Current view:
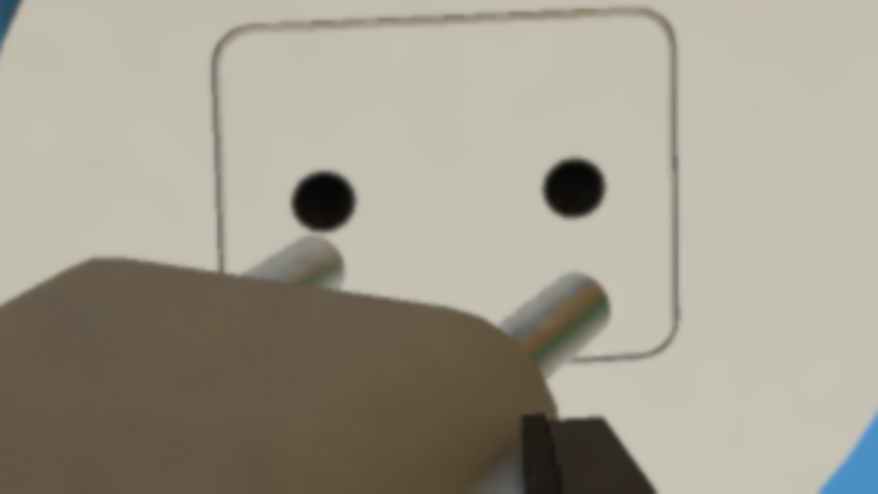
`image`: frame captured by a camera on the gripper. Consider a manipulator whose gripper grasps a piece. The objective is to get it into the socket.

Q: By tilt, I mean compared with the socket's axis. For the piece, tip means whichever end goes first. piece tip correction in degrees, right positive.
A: -30

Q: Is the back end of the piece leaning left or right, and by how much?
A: Left, 30°

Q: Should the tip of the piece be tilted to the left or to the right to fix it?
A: The tip should be tilted to the left.

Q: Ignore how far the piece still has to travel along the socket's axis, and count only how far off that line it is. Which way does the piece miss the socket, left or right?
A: left

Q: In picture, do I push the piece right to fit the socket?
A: Yes

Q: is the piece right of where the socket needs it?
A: no

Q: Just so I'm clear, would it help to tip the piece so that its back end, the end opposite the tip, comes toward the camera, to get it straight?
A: No

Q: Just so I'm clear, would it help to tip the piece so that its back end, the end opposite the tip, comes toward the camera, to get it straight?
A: No

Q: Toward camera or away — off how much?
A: 5 mm toward the camera.
